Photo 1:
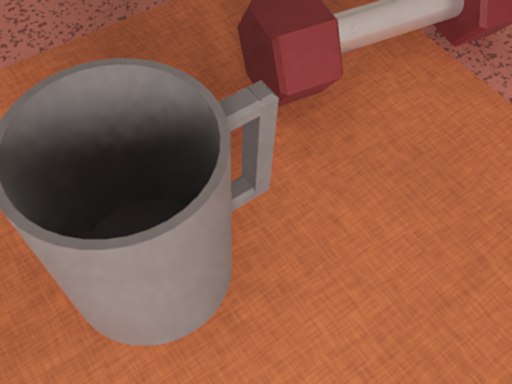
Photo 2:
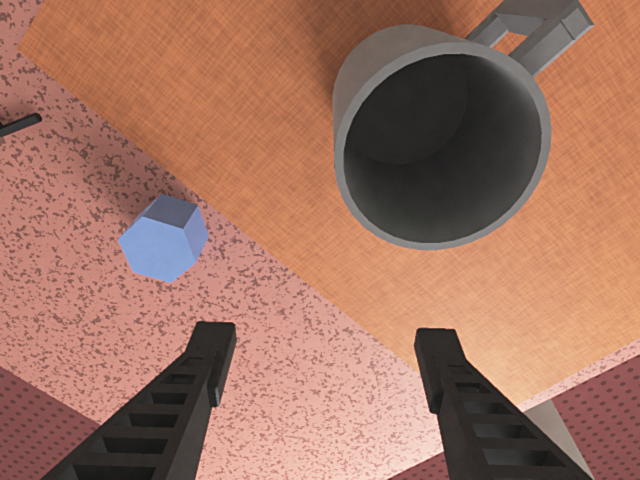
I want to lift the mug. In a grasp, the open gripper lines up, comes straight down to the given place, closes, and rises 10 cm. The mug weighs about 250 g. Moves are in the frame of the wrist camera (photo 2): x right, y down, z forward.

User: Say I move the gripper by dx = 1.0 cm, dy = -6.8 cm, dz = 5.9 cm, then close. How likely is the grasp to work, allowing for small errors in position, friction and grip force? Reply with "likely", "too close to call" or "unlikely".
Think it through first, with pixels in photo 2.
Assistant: Open fingertips: (286, 144) and (407, 147)
Their height above the table: 8.0 cm
Way in: clear.
The fingers overlap it by 2.2 cm from their tips.
Width at the pads: 0.3 cm
Once gripped, the pads press on it head-on.
Weight: about 250 g
Center of mass: (424, 111), 4.3 cm horizontally from the middle of where it's gripped
The pads can hold that.
Answer: likely

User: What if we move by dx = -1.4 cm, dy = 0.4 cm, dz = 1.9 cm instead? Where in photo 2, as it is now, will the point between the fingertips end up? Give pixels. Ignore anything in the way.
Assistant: (283, 335)

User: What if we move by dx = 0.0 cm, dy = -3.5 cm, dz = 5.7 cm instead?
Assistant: (323, 221)

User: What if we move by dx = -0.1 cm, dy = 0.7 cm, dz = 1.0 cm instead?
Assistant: (322, 348)

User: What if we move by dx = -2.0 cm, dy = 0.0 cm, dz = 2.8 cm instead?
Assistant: (269, 317)

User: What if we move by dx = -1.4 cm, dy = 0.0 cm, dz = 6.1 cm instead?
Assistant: (290, 303)

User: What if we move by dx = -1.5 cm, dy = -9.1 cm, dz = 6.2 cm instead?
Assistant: (288, 93)

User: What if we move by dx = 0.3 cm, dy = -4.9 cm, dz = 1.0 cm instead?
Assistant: (335, 172)

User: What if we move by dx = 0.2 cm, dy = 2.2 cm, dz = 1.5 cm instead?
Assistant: (331, 391)
